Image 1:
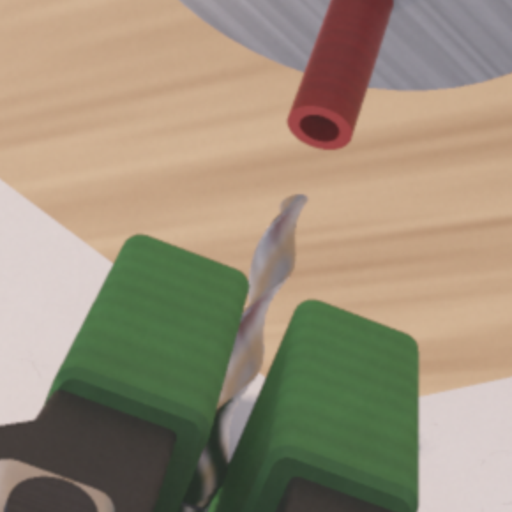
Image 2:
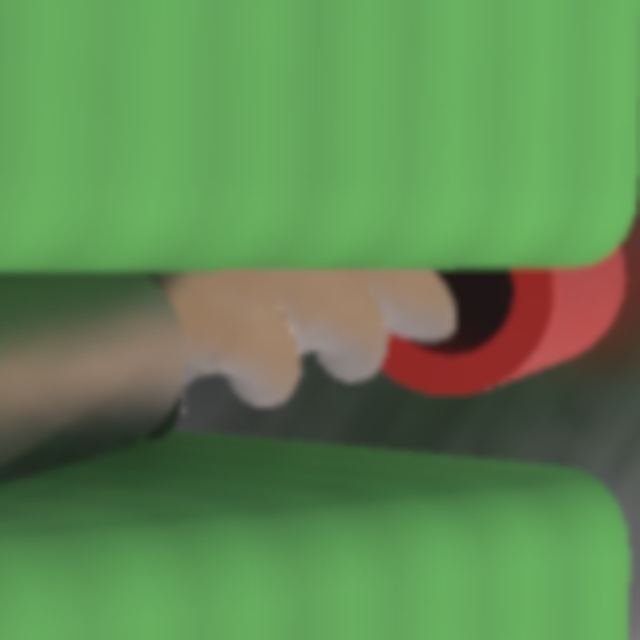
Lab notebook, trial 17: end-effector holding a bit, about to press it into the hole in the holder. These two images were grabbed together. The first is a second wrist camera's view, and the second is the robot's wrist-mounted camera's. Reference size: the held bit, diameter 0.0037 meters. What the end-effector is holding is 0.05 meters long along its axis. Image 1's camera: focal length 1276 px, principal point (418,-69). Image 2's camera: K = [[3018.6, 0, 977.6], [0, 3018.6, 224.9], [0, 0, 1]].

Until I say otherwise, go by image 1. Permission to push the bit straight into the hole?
Yes. It's lined up and straight, so slide it straight in.
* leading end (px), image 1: (294,202)
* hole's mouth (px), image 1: (319,128)
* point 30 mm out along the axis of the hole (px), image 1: (215,431)
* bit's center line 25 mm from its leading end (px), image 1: (200,475)
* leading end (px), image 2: (394,301)
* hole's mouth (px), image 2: (450,291)
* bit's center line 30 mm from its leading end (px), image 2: (53,360)
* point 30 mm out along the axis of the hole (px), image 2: (183,337)
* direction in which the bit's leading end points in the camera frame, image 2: [0.01, -0.01, 1.00]
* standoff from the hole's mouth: 8.5 mm
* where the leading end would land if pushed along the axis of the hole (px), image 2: (450,291)
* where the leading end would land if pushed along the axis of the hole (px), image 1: (319,128)
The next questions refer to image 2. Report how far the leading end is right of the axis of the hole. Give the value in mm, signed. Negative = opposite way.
0.0
